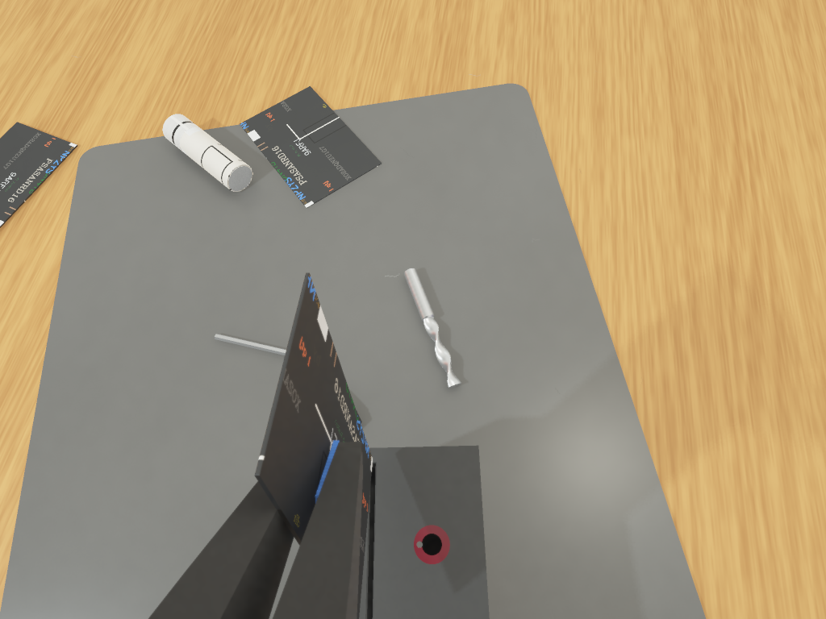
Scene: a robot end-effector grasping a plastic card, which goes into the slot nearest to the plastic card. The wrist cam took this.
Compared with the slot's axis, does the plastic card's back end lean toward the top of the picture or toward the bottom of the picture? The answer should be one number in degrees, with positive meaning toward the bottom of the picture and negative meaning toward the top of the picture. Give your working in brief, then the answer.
Tip at (364, 535)
50 mm back along its center line: (327, 449)
If it were straight, that would be at (335, 518)
The difference has a component of 70.6 px toward the top of the picture
At about 4.27 px/mm, that's 70.6 / 4.27 = 16.5 mm
Its back end leans asin(16.5 / 50) = 19° that way, so its tip points toward the bottom of the picture
Final answer: -19
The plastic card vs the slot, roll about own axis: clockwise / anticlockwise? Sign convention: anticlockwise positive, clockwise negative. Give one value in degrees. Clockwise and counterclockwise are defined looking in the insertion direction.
0
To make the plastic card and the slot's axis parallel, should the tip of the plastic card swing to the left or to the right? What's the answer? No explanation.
Left
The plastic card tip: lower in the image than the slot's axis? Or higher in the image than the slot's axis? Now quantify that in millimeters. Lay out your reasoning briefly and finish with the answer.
Tip at (364, 535), slot at (371, 545)
Gap along the axis ≈ 16.3 mm
Pushed straight in, it lands at (371, 539)
Its miss has a component of 5.7 px toward the top of the picture
Scale that way ≈ 3.18 px/mm
Offset = 5.7 / 3.18 = 1.8 mm
Final answer: Higher, 1.8 mm
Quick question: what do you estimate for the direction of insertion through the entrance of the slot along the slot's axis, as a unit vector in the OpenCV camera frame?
[0.06, 0.45, 0.89]
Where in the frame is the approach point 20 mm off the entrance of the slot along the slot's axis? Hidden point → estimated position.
(362, 540)
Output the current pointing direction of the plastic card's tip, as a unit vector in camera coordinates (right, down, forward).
[0.13, 0.72, 0.69]
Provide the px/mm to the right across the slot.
2.9
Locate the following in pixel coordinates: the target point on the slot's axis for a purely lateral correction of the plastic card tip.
(364, 541)
